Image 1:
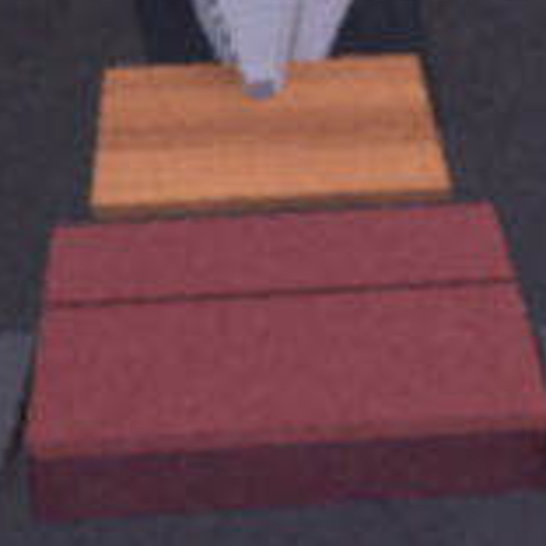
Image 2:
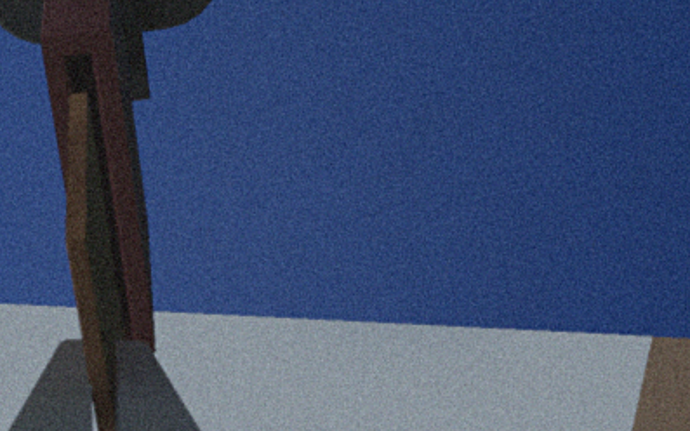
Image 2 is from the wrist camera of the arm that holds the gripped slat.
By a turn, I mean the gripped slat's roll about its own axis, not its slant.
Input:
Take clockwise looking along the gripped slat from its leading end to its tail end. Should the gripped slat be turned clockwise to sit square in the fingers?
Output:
no
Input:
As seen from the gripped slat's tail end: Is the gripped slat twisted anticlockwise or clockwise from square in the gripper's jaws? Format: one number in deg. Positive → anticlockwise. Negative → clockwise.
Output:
10
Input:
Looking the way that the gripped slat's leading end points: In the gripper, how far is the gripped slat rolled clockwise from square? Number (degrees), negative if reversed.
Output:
-10
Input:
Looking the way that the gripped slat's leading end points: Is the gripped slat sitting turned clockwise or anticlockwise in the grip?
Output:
anticlockwise
